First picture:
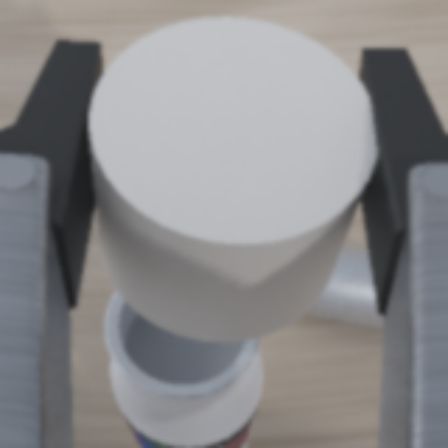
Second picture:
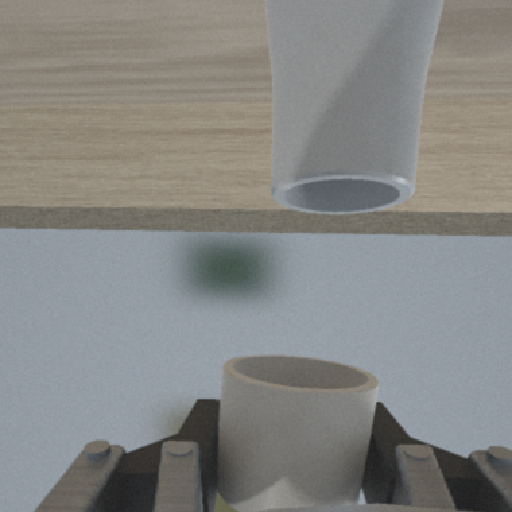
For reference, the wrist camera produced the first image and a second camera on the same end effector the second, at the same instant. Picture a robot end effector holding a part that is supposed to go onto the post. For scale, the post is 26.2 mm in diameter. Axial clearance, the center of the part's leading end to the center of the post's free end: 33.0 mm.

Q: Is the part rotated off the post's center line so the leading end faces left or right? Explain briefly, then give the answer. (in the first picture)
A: Leading end at (218, 236)
20 mm back along its center line: (230, 154)
If it were straight, that would be at (221, 169)
The difference has a component of 10.0 px right
At about 8.56 px/mm, that's 10.0 / 8.56 = 1.2 mm
Its back end leans asin(1.2 / 20) = 3° that way, so its leading end points left
Final answer: left

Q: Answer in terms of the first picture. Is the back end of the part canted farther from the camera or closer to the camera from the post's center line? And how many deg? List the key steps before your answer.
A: If it were straight, the part would be seen about 23° from end-on
It's seen about 30° from end-on
Its back end leans 30 - 23 = 7° farther from the camera, so its leading end points closer to the camera
Final answer: 7 deg farther

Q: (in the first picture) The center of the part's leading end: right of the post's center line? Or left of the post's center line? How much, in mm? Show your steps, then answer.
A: Leading end at (218, 236), post at (182, 326)
Gap along the axis ≈ 33.0 mm
Pushed straight on, it lands at (216, 310)
Its miss has a component of 34.4 px right
Scale that way ≈ 5.98 px/mm
Offset = 34.4 / 5.98 = 5.8 mm
Final answer: 5.8 mm right

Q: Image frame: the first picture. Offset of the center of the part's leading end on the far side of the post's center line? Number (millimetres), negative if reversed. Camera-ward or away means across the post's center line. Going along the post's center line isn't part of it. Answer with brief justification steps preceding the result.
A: The first picture: leading end at (218, 236), post at (182, 326)
The second picture: leading end at (300, 370), post at (340, 197)
Let g be the gap along the axis, d the offset away from the first picture's camera, and s the offset to the right in the first picture
s ≈ 5.7 mm
In the first picture it looks 12.2 mm out along the axis: 0.3 g + 0.95 d - 0.06 s = 12.2
In the second picture it looks 32.5 mm out along the axis: 0.97 g + 0.25 d - 0.03 s = 32.5
Solving: g = 33.0 mm, d = 2.8 mm
Final answer: 2.8
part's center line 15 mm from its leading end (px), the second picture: (292, 436)
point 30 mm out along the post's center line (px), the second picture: (330, 358)
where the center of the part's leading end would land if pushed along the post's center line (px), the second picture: (308, 201)
